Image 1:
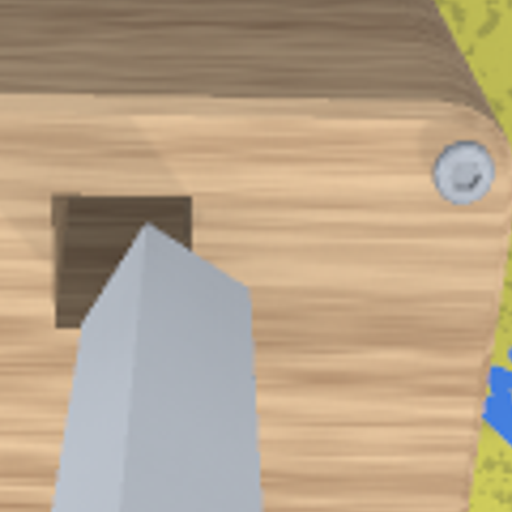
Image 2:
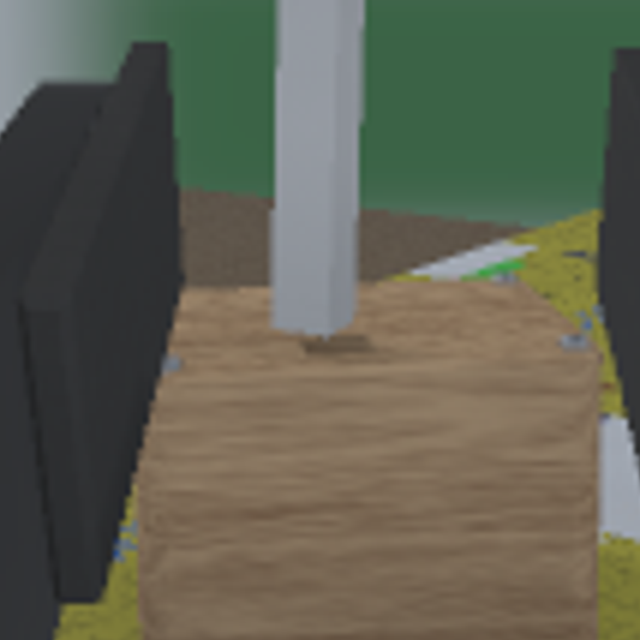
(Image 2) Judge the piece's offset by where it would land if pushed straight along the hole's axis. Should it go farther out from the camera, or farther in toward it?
Farther in toward the camera, 2.1 mm.
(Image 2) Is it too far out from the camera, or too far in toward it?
Too far out from the camera, 2.1 mm.
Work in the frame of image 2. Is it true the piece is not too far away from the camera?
No
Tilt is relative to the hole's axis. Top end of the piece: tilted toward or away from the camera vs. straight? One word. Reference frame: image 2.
toward
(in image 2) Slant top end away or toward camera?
away
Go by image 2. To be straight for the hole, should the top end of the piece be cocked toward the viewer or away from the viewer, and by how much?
Away from the viewer, 2°
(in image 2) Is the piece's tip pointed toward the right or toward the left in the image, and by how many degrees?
Toward the left, 2°
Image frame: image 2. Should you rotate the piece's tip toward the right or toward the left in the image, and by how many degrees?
Toward the right, 2°
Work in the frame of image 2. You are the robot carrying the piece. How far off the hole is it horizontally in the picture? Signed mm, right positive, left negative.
-4.3 mm
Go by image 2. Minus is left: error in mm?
-4.3 mm
